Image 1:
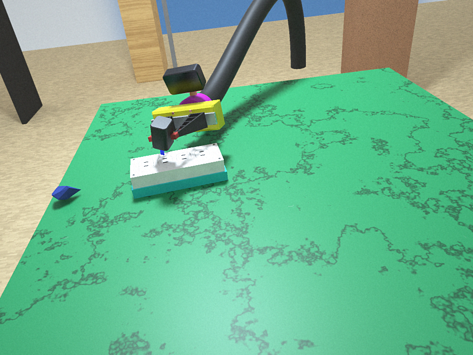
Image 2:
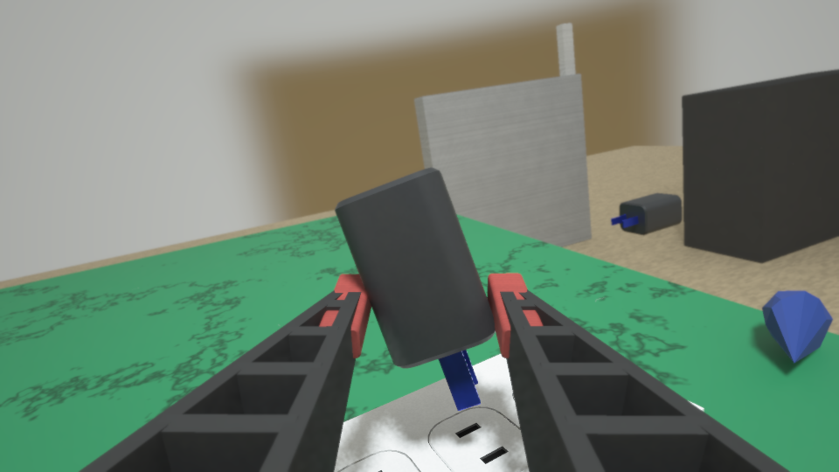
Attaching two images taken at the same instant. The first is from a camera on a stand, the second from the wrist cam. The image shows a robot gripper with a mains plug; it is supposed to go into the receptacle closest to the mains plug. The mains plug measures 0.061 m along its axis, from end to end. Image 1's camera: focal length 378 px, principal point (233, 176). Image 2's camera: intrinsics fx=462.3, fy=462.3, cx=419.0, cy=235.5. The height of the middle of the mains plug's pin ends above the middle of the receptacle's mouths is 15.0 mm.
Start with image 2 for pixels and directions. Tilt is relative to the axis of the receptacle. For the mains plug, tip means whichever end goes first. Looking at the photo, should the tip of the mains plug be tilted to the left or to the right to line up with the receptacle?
To the left.

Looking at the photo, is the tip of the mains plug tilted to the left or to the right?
To the right.

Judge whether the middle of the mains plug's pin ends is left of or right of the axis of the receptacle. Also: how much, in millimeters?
1.4 mm left

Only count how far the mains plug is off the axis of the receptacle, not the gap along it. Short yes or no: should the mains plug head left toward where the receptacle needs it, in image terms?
No

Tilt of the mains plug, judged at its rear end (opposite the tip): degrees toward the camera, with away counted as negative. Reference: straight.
-10°

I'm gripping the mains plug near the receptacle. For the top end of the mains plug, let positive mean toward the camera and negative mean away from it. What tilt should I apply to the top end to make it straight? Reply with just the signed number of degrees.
10

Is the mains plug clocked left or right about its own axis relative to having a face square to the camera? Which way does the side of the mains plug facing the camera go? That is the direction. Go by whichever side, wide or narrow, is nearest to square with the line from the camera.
left

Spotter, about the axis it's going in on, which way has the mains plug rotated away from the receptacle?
Clockwise

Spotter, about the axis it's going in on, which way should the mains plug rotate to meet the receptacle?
Counterclockwise
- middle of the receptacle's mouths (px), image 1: (165, 160)
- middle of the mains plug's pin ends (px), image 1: (164, 152)
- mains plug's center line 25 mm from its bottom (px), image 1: (163, 140)
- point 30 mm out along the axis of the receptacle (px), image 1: (161, 144)
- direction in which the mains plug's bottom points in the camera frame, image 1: [-0.06, 0.70, 0.71]
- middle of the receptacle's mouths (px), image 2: (480, 442)
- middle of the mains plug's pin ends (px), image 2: (468, 396)
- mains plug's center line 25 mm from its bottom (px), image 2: (436, 311)
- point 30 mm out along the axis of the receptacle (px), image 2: (466, 345)
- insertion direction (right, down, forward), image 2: [0.15, 0.96, 0.24]
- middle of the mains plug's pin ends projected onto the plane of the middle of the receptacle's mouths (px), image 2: (475, 443)
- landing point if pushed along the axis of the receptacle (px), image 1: (165, 160)

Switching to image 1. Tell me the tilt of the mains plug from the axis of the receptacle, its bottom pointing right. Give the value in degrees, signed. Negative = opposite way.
-5

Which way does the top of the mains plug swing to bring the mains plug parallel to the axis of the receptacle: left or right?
left
